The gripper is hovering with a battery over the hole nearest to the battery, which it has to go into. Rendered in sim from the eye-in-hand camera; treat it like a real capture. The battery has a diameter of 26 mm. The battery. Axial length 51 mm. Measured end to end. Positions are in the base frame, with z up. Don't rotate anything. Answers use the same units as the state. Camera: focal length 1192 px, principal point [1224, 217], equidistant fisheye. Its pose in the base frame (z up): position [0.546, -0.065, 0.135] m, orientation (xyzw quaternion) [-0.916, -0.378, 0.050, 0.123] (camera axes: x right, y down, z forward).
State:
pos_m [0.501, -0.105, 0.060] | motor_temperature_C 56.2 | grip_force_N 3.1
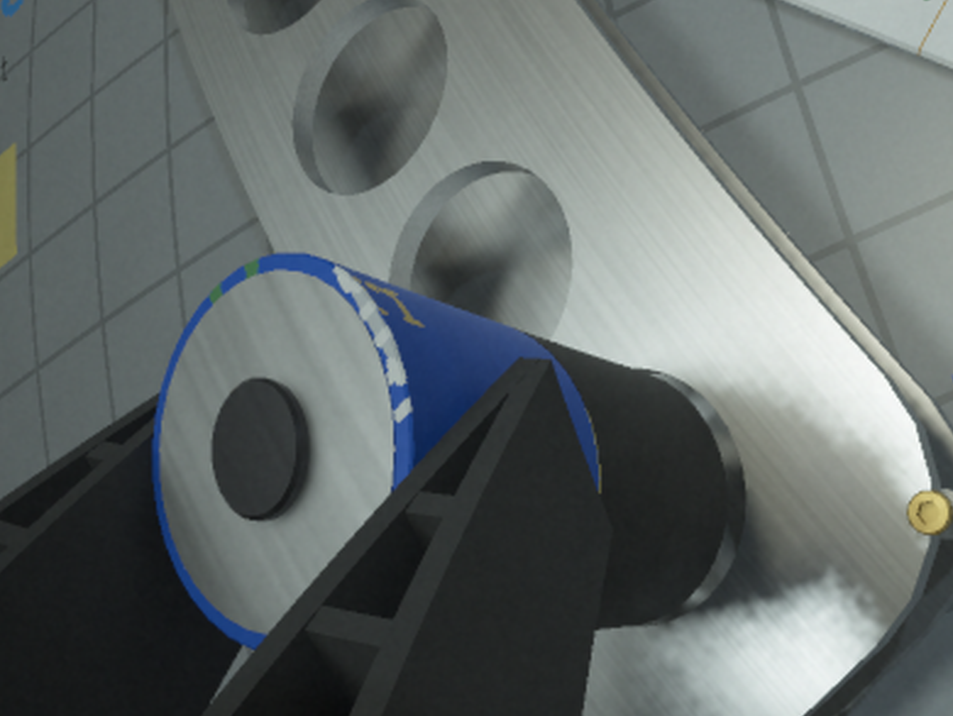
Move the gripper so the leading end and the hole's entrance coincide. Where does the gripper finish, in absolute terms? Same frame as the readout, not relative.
[0.501, -0.105, 0.057]
